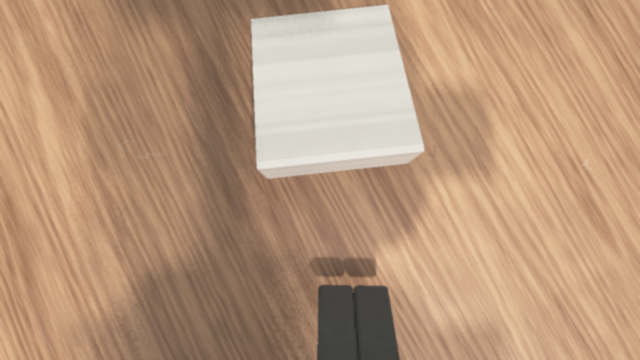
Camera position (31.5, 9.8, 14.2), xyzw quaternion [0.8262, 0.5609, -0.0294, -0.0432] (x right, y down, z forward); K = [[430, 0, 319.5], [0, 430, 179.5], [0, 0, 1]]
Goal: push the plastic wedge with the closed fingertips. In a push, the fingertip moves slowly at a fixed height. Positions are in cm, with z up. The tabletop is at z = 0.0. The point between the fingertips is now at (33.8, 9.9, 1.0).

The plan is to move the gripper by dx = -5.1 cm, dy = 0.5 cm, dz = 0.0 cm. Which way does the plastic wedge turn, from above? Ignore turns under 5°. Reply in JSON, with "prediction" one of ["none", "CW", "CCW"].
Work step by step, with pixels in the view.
The push goes from (352, 296) to (306, 134).
In the view, it goes mostly up.
The center of mass is at (331, 105).
The push's line passes left of the center of mass.
Pushing up, left of the center of mass, turns it clockwise.
Answer: {"prediction": "CW"}

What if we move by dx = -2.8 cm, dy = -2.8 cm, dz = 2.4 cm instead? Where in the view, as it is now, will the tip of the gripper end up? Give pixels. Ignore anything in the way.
(212, 245)

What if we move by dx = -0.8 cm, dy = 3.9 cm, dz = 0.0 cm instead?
(460, 222)

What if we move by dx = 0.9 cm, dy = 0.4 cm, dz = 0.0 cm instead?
(376, 321)

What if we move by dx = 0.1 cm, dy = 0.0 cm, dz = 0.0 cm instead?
(353, 299)

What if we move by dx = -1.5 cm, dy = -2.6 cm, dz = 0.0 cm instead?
(252, 282)
